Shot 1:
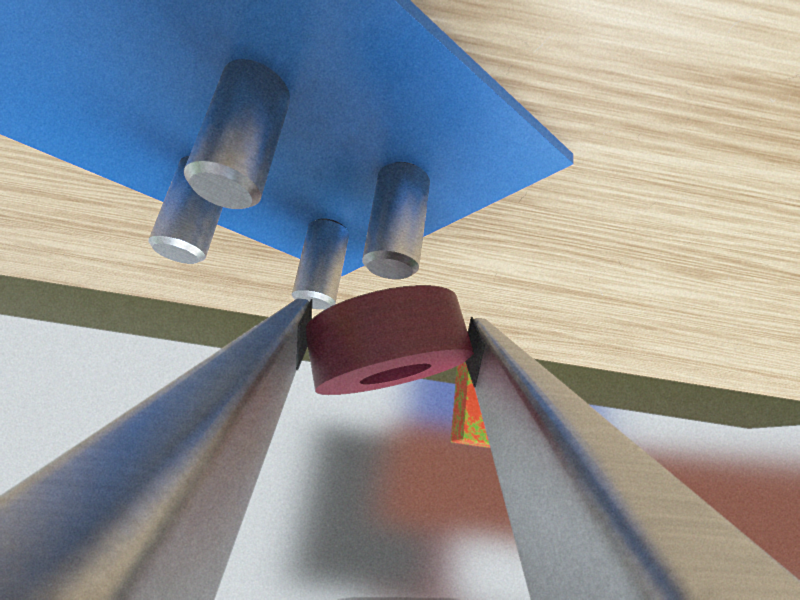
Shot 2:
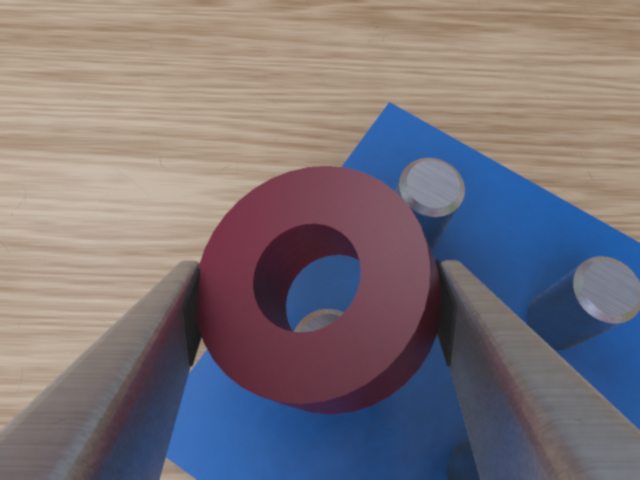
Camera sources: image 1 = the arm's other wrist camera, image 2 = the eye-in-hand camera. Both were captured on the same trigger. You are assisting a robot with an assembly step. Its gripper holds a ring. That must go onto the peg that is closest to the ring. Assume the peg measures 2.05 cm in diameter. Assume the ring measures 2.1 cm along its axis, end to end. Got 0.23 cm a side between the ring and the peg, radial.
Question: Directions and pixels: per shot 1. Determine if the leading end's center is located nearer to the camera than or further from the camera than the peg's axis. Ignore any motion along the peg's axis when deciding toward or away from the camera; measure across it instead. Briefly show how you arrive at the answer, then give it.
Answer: Shot 1: leading end at (382, 316), peg at (389, 269)
Shot 2: leading end at (332, 302), peg at (329, 343)
Let g be the gap along the axis, d the offset away from shot 1's camera, and s the offset to the right in shot 1
s ≈ 0.0 mm
In shot 1 it looks 17.1 mm out along the axis: 0.91 g + 0.42 d = 17.1
In shot 2 it looks 10.1 mm out along the axis: 0.23 g + 0.93 d - 0.3 s = 10.1
Solving: g = 15.6 mm, d = 7.0 mm
=> further

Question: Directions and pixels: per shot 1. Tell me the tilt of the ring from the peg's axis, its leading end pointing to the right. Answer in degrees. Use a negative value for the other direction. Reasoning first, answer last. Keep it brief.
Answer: Leading end at (382, 316)
20 mm back along its center line: (395, 371)
If it were straight, that would be at (373, 371)
The difference has a component of 20.9 px to the right
At about 2.92 px/mm, that's 20.9 / 2.92 = 7.2 mm
Its tail end leans asin(7.2 / 20) = 21° that way, so its leading end points to the left
=> -21

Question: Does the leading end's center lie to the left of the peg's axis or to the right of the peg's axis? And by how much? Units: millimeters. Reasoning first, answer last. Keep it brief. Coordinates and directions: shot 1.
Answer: Leading end at (382, 316), peg at (389, 269)
Gap along the axis ≈ 15.6 mm
Pushed straight on, it lands at (388, 277)
Its miss has a component of 0.0 px to the left
Scale that way ≈ 2.75 px/mm
Offset = 0.0 / 2.75 = 0.0 mm
=> 0.0 mm
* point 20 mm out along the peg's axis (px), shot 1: (381, 322)
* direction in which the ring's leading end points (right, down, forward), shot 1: [-0.23, -0.92, 0.32]
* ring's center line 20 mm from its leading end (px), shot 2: (307, 277)
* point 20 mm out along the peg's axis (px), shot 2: (334, 325)
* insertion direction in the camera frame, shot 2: [-0.05, 0.38, 0.92]
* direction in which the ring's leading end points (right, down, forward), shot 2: [0.31, 0.36, 0.88]
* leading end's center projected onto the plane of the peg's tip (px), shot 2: (328, 317)
